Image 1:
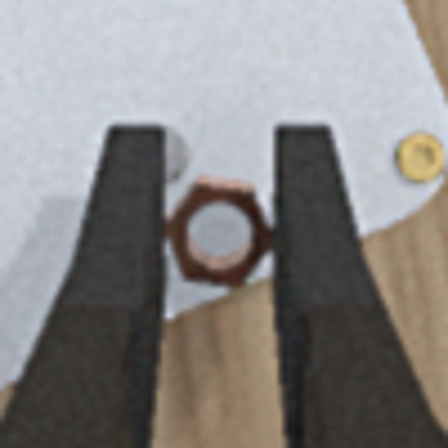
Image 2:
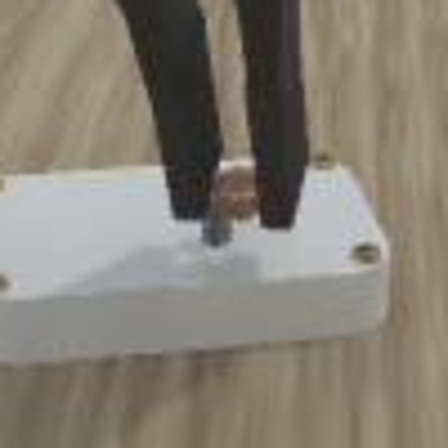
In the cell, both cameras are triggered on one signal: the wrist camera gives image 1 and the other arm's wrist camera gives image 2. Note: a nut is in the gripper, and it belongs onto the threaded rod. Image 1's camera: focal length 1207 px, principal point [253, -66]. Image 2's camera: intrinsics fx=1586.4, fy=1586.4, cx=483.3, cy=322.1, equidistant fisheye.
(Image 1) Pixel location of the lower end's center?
[219, 224]

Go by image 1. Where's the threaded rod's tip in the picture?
[159, 152]

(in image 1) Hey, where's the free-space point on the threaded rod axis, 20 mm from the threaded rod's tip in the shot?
[149, 138]

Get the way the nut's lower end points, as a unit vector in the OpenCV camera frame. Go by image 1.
[-0.03, 0.02, 1.00]

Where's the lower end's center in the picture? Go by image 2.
[240, 204]

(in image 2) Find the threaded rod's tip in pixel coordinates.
[217, 194]

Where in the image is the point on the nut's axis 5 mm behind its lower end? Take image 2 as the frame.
[239, 182]

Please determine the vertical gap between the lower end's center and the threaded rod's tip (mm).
2

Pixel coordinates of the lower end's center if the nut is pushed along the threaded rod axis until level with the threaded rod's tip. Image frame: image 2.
[240, 214]

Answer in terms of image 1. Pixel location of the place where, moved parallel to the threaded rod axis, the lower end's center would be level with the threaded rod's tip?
[219, 224]

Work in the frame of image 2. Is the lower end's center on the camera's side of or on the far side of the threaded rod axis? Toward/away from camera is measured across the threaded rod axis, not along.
camera's side

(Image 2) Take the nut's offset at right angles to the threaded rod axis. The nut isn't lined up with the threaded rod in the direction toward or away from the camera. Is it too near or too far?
Too near

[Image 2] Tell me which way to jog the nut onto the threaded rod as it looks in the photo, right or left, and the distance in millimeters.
Left, 4 millimeters

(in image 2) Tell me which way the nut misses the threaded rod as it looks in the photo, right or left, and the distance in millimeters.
Right, 4 millimeters

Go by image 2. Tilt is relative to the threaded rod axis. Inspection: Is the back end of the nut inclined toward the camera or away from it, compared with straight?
The back end is inclined 12.1° toward the camera.

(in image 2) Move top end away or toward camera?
away

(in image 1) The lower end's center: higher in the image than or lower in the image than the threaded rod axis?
lower

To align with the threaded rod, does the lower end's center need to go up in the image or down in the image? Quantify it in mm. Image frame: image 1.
7 mm up

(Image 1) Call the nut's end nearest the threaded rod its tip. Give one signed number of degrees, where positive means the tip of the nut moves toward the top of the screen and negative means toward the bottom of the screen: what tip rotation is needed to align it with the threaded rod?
-12.4

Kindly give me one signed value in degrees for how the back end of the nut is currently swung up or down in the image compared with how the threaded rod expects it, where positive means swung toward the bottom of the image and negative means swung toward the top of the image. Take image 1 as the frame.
+12.4°
